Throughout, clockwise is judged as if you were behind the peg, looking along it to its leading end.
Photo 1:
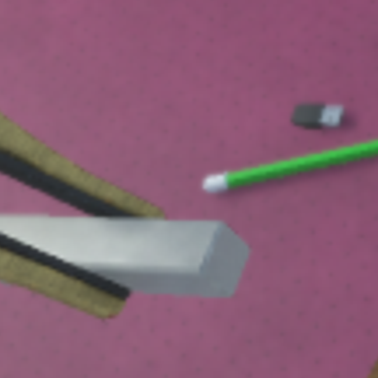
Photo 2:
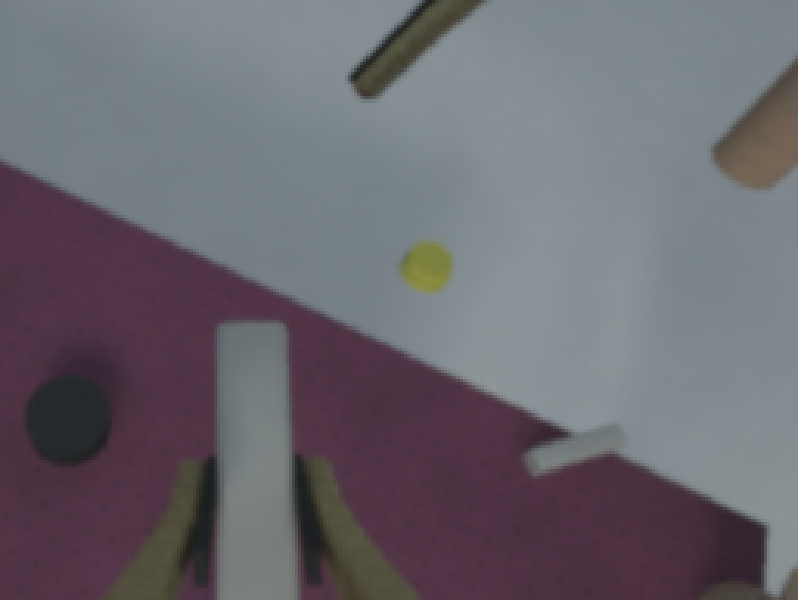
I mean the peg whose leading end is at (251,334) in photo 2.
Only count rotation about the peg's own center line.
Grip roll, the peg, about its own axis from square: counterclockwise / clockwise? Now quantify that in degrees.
clockwise, 2°
